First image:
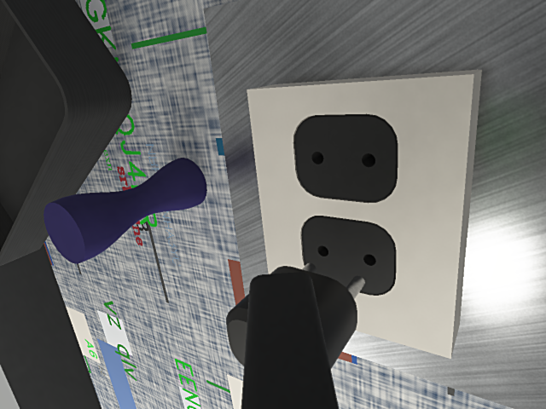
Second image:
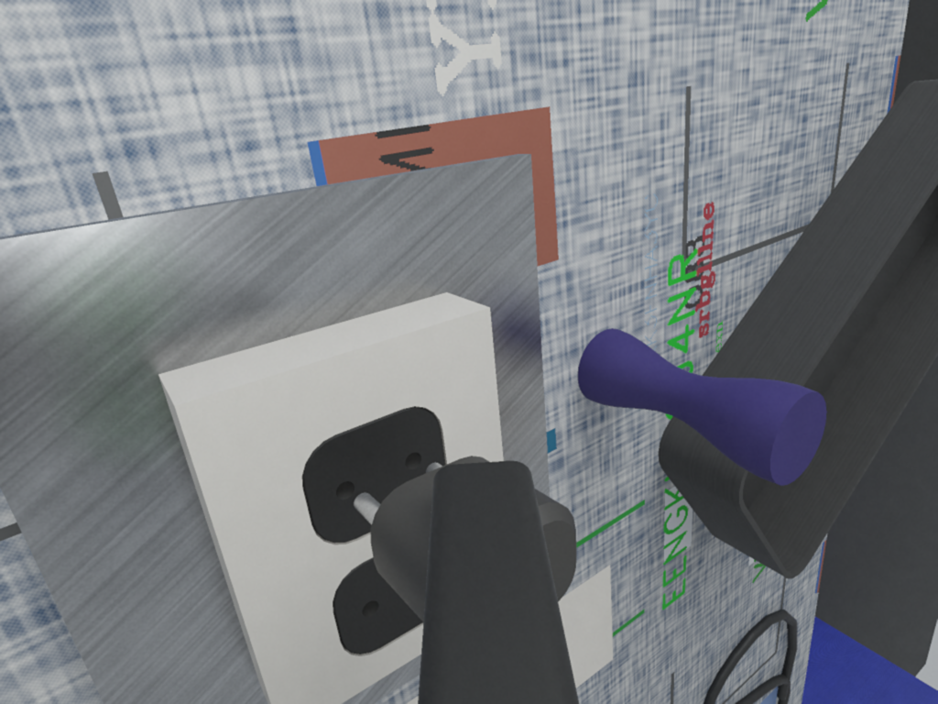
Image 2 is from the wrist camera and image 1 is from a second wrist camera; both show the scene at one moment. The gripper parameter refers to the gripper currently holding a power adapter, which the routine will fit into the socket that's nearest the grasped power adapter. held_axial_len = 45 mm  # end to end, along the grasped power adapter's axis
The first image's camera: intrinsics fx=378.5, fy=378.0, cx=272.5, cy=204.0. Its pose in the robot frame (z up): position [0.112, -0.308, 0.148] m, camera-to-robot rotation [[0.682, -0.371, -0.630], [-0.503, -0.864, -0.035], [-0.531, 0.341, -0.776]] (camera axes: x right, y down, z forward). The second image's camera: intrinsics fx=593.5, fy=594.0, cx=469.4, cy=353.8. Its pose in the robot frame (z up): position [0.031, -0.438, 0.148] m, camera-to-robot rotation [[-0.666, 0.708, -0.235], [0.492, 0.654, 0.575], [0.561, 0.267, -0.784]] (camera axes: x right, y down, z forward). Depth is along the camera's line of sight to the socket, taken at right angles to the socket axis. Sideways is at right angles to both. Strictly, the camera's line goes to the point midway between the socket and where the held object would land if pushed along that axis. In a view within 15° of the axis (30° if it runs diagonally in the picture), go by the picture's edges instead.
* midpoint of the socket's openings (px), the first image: (345, 255)
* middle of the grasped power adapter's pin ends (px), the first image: (334, 273)
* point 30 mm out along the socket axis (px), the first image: (310, 296)
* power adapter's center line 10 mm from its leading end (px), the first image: (322, 288)
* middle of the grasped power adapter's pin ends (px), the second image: (398, 485)
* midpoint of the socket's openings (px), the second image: (380, 475)
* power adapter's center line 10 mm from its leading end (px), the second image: (420, 502)
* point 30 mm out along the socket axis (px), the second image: (443, 535)
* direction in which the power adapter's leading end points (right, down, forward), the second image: [-0.58, -0.22, 0.78]
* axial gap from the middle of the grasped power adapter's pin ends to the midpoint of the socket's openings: 10.3 mm
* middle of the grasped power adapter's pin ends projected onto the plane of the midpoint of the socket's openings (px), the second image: (379, 466)
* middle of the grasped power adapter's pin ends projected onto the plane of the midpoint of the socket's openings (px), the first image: (345, 260)
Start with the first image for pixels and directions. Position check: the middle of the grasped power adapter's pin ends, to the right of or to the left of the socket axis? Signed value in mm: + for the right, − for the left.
1.4
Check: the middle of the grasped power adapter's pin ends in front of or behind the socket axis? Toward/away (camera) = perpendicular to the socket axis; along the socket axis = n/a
behind
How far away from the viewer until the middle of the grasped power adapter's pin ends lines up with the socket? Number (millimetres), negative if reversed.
-2.0
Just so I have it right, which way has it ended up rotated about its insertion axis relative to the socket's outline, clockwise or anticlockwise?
Clockwise
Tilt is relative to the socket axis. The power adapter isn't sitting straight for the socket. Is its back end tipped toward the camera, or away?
Away
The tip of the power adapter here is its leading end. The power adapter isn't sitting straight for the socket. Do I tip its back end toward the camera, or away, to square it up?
Toward
